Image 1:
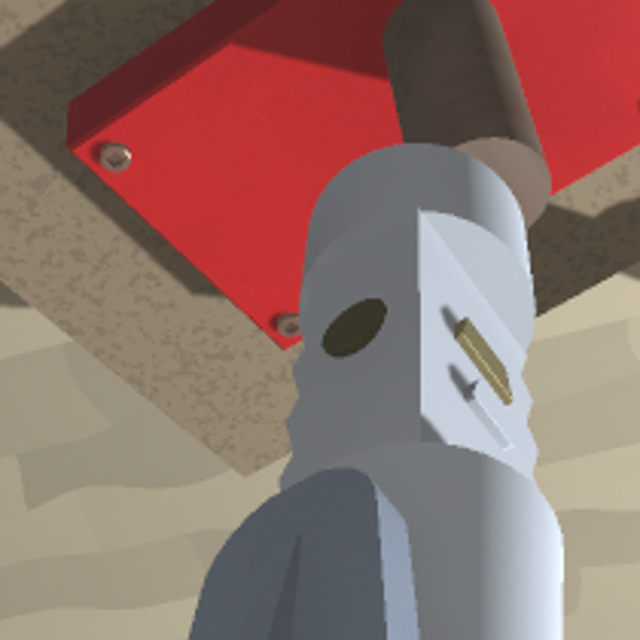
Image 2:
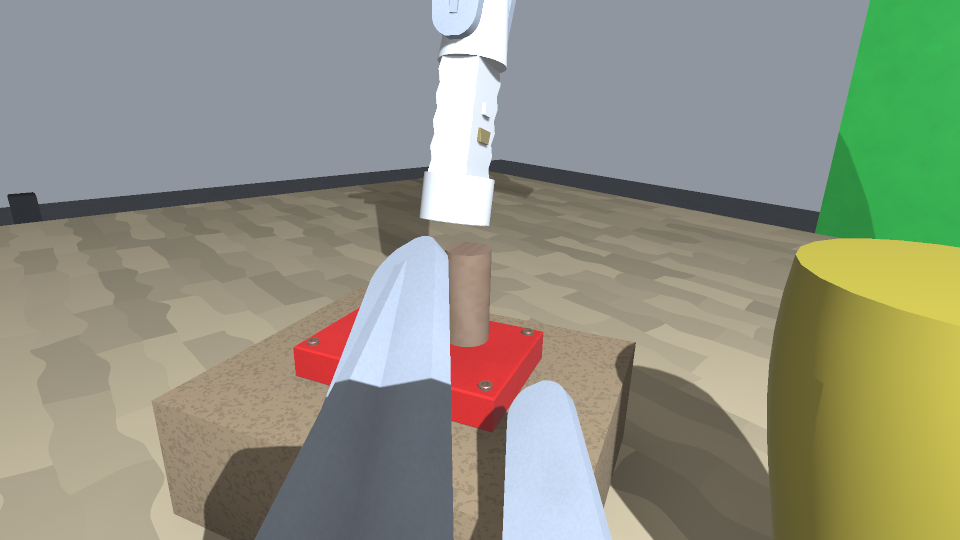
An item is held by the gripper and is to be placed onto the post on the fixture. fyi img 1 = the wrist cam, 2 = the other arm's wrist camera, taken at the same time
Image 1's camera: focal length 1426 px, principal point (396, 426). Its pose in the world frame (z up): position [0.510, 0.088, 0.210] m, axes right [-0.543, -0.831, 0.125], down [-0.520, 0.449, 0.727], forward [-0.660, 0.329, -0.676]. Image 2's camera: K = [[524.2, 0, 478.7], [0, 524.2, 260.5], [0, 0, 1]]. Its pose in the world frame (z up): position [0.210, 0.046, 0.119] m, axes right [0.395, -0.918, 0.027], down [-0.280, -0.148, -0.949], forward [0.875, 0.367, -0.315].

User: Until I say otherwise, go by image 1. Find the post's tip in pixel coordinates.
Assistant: (484, 194)

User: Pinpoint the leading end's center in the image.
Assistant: (416, 243)

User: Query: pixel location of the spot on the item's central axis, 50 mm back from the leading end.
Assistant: (418, 475)

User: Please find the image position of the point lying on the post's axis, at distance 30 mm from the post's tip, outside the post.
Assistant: (525, 346)

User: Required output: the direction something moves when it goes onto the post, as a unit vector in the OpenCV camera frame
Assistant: [-0.13, -0.73, 0.68]

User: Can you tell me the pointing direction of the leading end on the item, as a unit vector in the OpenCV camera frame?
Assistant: [0.01, -0.58, 0.81]

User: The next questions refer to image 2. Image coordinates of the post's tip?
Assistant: (468, 248)

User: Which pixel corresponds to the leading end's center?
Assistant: (454, 222)

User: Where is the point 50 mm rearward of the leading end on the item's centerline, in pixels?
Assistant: (468, 97)

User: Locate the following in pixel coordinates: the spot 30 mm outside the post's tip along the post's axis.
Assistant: (470, 173)

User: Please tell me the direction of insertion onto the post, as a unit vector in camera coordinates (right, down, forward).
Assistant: [-0.03, 0.95, 0.32]

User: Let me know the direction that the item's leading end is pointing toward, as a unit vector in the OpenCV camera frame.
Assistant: [-0.12, 0.99, 0.10]

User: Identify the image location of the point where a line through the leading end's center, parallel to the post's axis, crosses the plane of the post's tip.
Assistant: (454, 242)

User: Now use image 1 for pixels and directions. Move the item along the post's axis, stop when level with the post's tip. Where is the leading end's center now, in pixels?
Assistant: (407, 202)

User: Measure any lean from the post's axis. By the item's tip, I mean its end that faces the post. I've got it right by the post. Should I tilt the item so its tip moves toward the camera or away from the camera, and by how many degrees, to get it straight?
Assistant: Tip toward the camera, 13°

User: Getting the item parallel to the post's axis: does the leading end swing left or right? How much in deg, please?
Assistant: Left, 5°

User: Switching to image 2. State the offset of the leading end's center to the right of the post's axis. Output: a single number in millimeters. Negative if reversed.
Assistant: -5.9

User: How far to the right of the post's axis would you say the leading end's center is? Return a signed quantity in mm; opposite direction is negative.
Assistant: -5.9

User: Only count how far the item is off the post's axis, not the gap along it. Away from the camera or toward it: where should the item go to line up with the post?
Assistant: Toward it

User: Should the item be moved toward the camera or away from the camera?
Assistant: toward the camera
